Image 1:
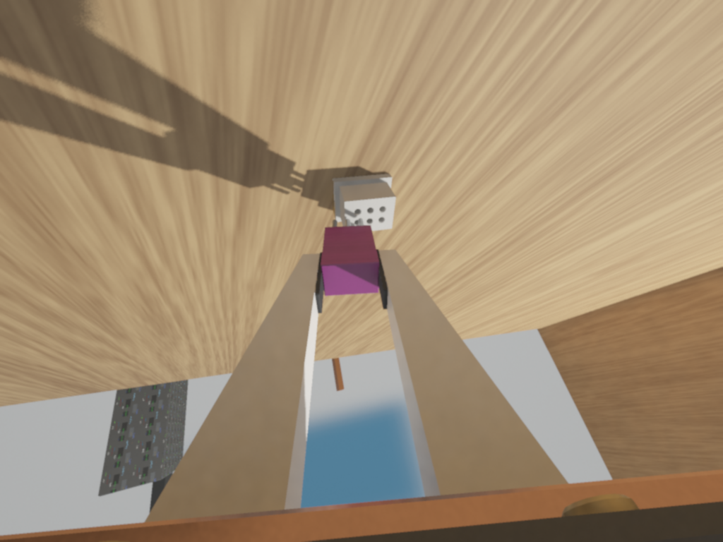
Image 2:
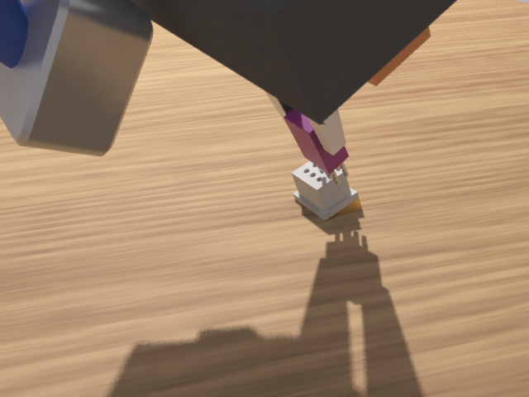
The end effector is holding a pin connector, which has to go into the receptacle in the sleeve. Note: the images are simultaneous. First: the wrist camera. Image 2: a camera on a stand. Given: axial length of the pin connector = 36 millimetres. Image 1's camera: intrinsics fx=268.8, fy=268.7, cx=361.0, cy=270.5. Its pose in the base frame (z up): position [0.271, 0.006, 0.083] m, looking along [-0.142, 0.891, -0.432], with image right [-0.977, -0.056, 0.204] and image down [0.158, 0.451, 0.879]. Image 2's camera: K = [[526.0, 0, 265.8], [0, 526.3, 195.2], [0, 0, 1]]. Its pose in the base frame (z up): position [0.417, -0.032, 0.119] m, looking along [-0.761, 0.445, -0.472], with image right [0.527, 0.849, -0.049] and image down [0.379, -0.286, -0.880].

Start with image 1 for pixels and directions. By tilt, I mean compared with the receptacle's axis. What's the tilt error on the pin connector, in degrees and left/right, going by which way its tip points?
5° right
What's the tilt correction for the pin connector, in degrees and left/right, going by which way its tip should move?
5° left
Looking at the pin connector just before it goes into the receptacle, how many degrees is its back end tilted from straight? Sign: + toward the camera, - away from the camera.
+14°
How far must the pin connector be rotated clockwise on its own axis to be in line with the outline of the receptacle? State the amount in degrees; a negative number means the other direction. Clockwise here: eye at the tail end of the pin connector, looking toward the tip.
1
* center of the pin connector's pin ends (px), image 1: (348, 226)
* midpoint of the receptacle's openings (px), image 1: (369, 216)
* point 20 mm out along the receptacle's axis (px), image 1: (383, 247)
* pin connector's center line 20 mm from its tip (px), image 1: (349, 251)
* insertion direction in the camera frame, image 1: [-0.22, -0.70, 0.68]
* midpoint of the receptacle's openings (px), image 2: (317, 172)
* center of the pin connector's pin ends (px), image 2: (334, 173)
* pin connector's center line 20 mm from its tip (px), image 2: (319, 143)
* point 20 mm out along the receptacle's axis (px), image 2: (305, 134)
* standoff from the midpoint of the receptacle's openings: 1.7 mm
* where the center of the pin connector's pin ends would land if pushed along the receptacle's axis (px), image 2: (335, 176)
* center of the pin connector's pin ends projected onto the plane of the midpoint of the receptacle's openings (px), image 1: (347, 224)
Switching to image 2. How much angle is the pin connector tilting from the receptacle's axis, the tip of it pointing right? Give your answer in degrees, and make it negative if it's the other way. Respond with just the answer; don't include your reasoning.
6
